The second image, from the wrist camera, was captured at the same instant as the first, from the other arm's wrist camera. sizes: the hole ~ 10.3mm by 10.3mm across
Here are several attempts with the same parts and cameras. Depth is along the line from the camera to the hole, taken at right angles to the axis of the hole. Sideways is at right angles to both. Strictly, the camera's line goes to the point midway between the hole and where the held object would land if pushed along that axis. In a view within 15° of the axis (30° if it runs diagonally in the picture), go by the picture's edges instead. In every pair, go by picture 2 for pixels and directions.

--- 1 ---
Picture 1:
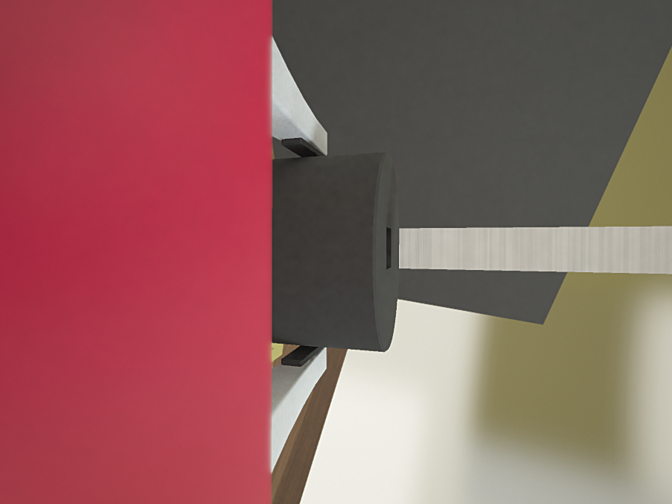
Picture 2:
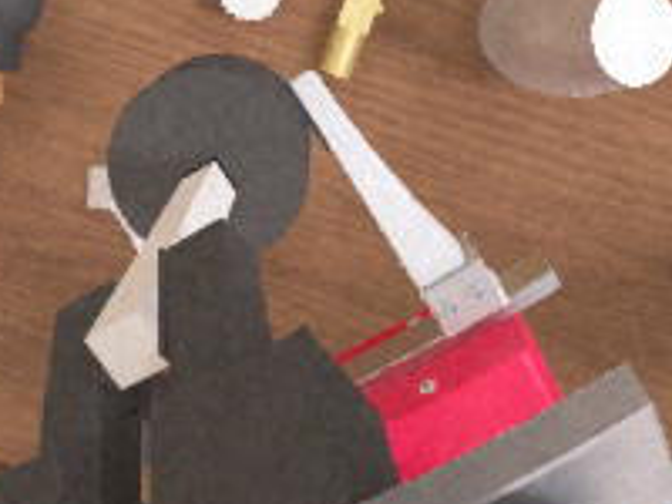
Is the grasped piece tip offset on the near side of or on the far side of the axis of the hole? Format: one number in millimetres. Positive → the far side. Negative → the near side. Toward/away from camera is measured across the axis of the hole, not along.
0.0
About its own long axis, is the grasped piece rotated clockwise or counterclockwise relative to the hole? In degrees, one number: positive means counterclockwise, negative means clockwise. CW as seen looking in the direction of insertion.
0
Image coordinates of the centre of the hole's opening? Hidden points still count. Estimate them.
(210, 183)

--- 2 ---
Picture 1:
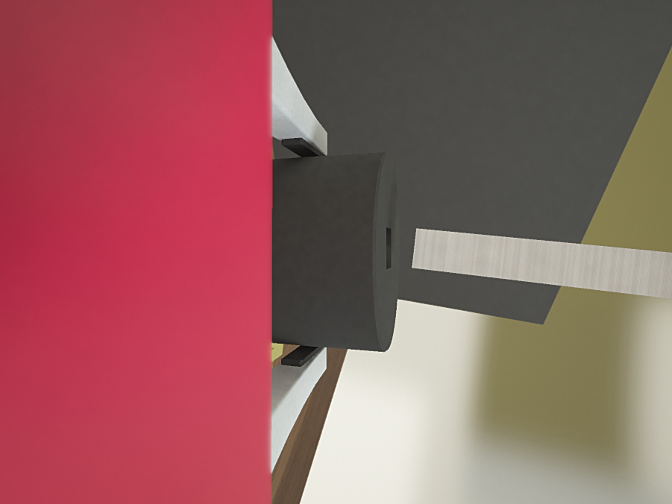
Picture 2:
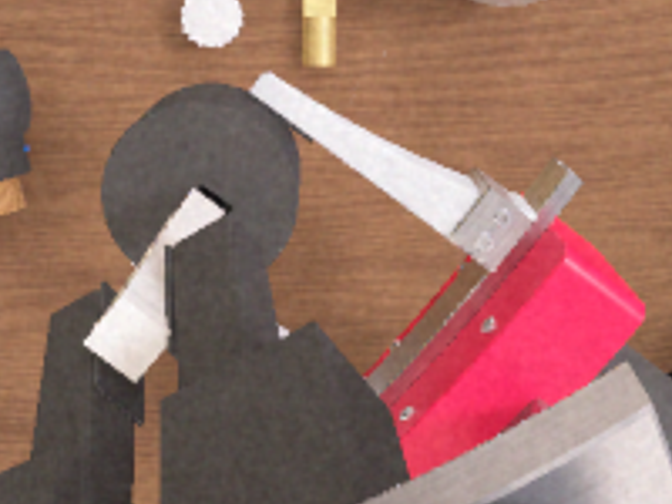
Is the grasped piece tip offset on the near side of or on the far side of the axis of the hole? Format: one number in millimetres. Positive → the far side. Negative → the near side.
-0.4
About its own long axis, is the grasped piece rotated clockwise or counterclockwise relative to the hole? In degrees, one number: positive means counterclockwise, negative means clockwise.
-2
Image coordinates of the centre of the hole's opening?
(205, 211)

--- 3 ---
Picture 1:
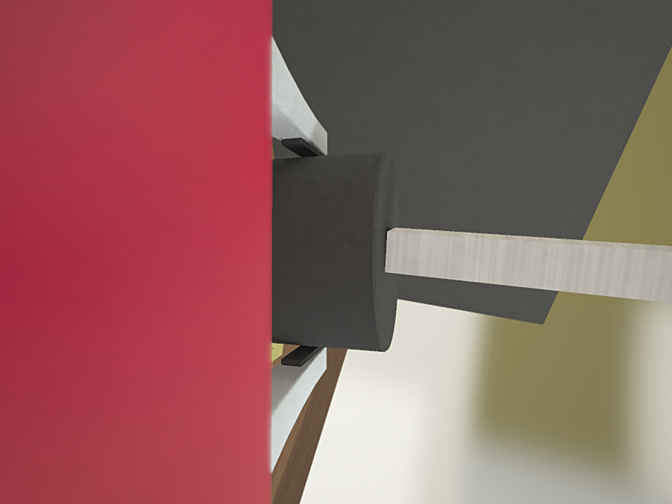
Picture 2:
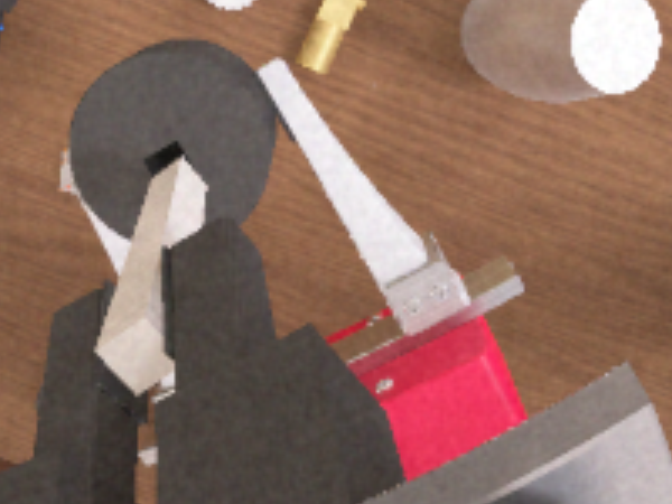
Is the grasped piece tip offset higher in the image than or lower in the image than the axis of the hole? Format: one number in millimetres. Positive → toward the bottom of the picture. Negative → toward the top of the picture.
+3.5
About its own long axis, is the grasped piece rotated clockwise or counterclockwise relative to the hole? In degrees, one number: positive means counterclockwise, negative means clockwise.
+8
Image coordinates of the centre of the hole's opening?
(170, 167)
